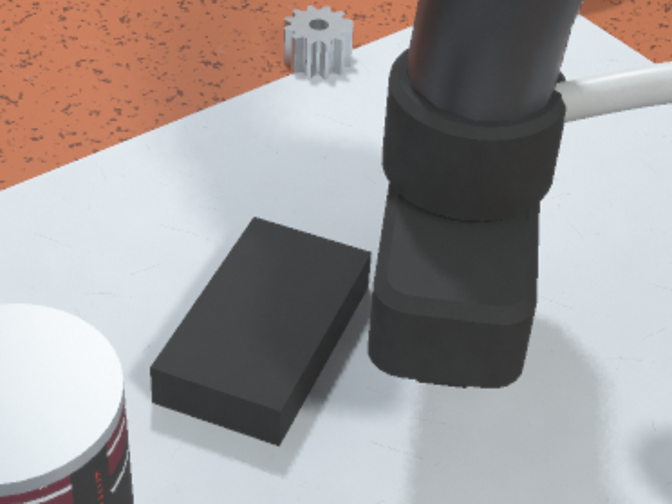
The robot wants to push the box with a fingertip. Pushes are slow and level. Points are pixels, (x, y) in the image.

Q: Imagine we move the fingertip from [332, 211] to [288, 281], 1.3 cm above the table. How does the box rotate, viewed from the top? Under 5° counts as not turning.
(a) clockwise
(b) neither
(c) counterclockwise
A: b
